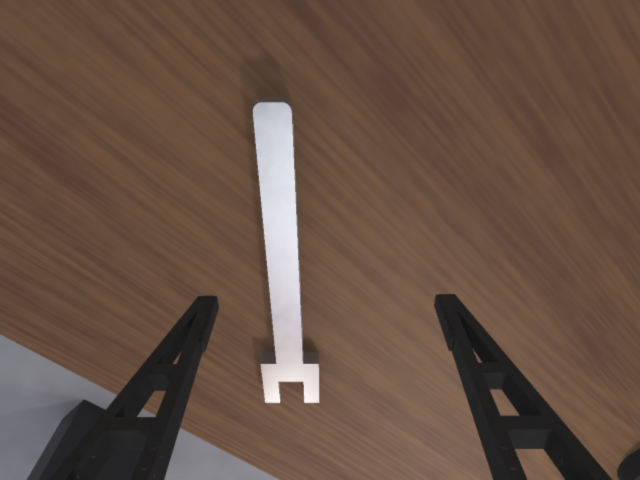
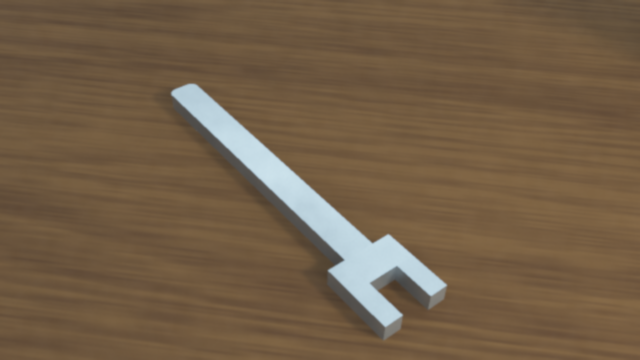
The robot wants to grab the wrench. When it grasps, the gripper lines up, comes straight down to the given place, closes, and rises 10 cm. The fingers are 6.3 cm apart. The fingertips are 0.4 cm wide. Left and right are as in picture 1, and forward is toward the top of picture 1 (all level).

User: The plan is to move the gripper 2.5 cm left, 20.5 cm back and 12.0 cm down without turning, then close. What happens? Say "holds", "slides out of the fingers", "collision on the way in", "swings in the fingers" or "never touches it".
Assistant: never touches it
